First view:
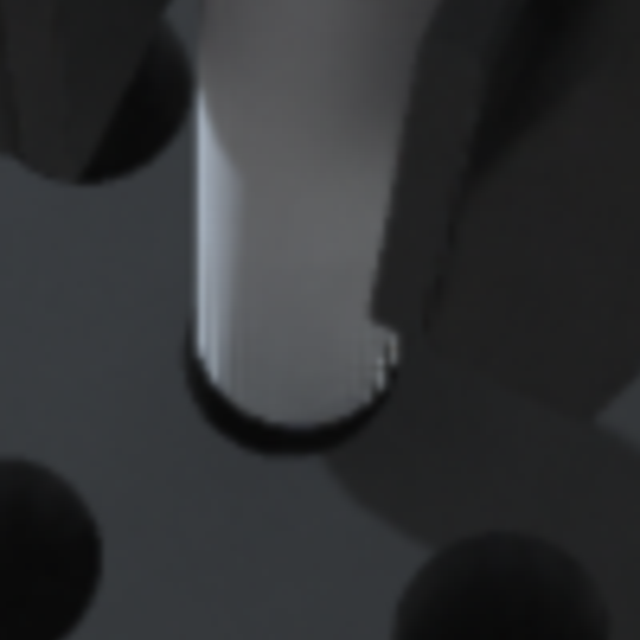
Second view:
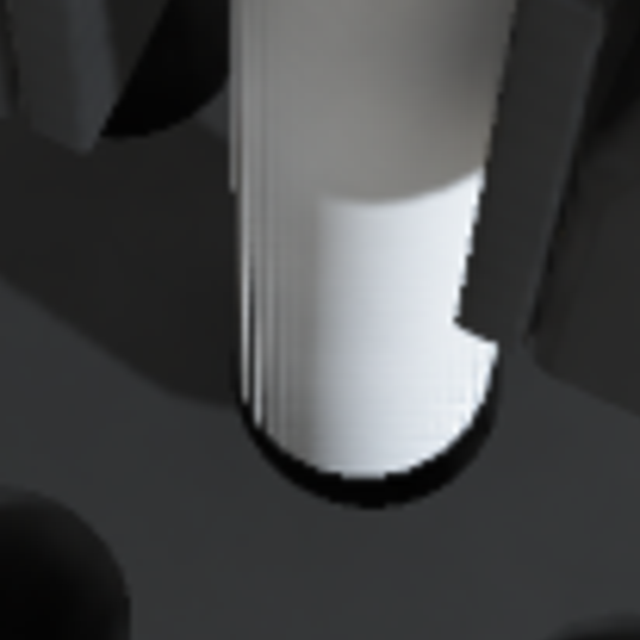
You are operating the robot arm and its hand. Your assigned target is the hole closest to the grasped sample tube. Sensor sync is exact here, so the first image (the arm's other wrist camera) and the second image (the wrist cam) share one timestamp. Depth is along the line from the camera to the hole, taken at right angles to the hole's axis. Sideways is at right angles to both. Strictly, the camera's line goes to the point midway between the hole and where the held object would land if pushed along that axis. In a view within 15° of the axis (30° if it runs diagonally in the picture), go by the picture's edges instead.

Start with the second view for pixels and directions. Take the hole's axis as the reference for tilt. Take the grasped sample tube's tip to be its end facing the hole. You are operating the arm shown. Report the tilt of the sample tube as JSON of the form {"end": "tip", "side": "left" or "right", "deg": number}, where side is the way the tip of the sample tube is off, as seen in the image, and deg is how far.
{"end": "tip", "side": "right", "deg": 6}
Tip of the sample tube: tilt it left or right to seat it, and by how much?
Left by 6°
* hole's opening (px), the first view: (290, 354)
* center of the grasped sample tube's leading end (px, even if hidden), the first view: (299, 331)
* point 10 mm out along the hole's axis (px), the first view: (275, 301)
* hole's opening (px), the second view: (367, 375)
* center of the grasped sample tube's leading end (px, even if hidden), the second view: (362, 356)
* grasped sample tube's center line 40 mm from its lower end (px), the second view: (397, 47)
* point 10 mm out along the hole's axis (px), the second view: (400, 320)
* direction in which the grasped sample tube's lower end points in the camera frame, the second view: [0.00, 0.16, 0.99]
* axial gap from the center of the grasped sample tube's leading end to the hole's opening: 4.0 mm
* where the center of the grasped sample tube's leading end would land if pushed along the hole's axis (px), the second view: (350, 378)
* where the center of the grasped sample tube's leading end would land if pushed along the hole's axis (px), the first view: (304, 351)
